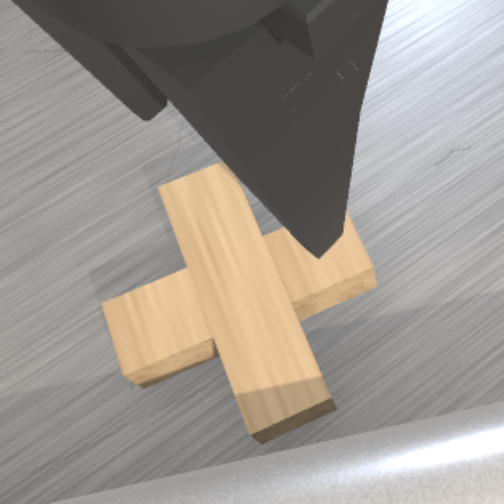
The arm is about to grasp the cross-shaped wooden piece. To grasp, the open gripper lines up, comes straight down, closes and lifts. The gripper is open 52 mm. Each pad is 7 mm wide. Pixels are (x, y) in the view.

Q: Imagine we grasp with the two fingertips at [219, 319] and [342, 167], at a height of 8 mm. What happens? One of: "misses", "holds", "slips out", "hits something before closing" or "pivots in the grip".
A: hits something before closing
